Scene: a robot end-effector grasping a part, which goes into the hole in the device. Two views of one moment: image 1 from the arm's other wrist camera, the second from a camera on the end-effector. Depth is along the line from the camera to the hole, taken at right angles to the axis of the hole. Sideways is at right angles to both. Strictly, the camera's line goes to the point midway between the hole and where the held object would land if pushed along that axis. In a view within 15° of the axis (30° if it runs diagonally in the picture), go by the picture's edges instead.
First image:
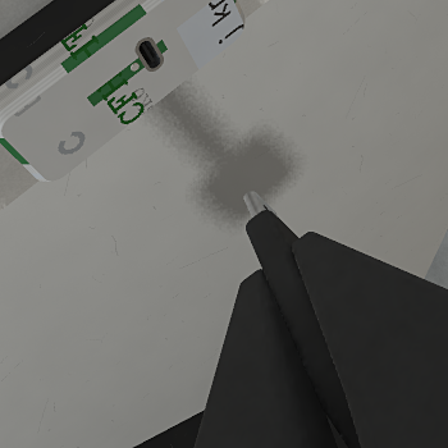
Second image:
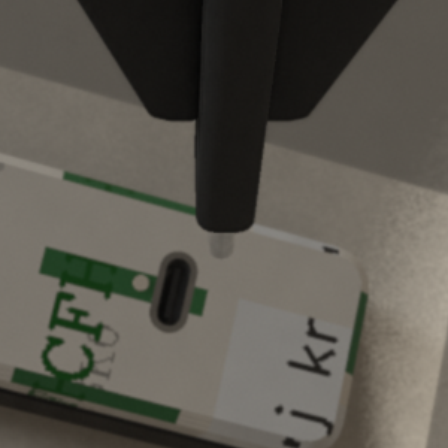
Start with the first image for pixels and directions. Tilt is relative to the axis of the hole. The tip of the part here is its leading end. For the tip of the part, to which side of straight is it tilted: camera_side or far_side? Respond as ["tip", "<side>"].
["tip", "far_side"]
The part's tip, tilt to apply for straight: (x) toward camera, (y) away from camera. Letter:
x
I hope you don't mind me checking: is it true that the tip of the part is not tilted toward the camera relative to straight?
Yes
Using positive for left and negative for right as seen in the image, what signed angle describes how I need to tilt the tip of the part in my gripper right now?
11°
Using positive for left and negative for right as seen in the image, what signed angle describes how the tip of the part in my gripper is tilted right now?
-11°
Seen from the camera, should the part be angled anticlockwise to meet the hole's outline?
No
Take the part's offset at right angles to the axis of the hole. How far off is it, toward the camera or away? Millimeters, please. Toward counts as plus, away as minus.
-2 mm
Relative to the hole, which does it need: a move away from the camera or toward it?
toward
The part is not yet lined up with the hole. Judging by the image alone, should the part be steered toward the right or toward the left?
Toward the right
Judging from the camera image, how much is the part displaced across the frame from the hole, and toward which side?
4 mm toward the left
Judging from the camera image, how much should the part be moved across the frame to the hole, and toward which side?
4 mm toward the right
